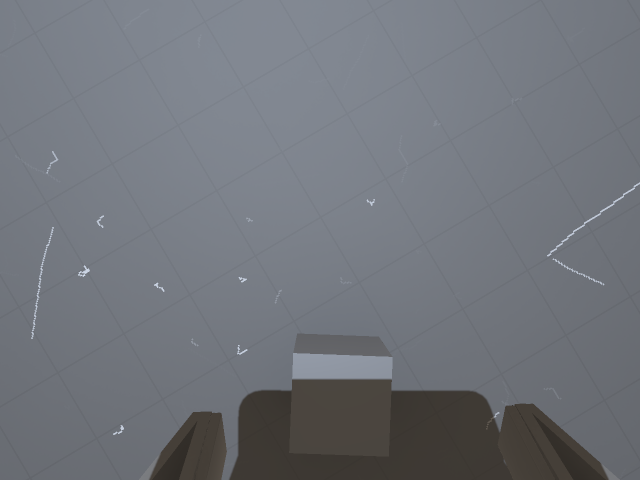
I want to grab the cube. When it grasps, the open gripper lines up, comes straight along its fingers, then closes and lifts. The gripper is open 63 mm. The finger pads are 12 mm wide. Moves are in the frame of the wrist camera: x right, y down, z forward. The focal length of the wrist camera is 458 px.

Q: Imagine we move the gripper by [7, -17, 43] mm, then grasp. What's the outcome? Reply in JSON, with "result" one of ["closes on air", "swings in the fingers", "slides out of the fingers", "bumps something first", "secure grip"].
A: {"result": "slides out of the fingers"}

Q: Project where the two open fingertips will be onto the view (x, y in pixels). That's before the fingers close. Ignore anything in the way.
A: [274, 323] and [470, 319]
